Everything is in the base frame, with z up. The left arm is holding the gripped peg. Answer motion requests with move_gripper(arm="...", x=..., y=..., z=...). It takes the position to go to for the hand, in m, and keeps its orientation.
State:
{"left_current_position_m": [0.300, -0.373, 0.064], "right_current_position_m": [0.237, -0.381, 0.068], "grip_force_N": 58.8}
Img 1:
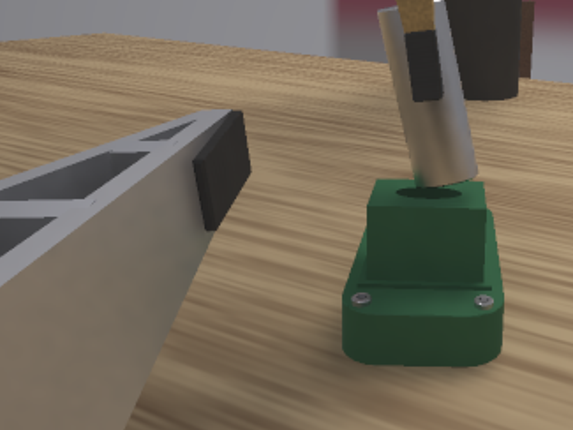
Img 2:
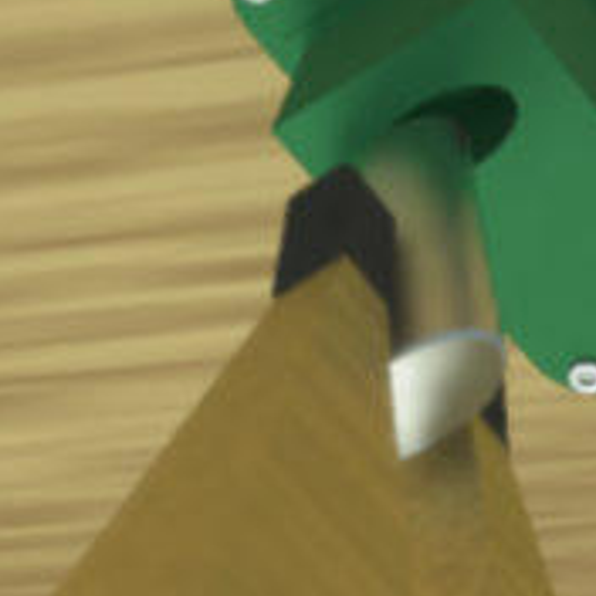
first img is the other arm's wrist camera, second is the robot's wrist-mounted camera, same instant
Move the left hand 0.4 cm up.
move_gripper(arm="left", x=0.300, y=-0.373, z=0.068)
